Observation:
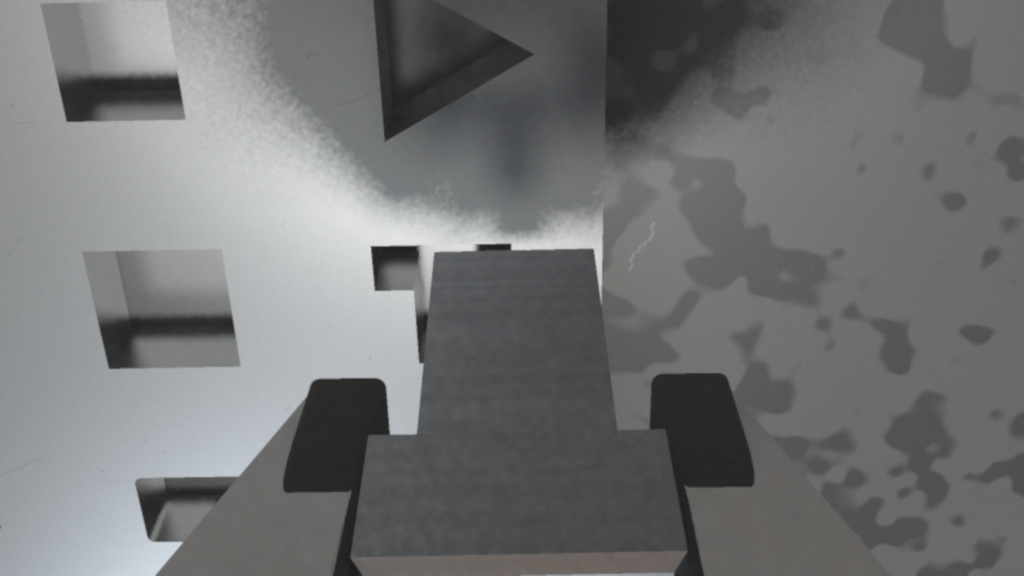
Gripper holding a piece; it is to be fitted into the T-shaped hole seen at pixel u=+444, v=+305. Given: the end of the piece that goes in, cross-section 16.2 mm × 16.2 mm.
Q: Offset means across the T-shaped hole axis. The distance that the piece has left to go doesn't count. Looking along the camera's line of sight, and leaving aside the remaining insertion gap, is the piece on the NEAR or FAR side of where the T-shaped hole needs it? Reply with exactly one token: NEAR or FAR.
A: NEAR
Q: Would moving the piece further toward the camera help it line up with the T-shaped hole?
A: No
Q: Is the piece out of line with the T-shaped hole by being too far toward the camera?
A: Yes
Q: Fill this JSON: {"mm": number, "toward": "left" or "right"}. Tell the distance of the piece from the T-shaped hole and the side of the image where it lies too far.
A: {"mm": 8, "toward": "right"}
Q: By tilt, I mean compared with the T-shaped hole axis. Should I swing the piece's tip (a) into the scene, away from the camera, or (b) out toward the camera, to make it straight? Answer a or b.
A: a
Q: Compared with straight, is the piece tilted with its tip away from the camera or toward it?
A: It's tilted with its tip toward the camera.
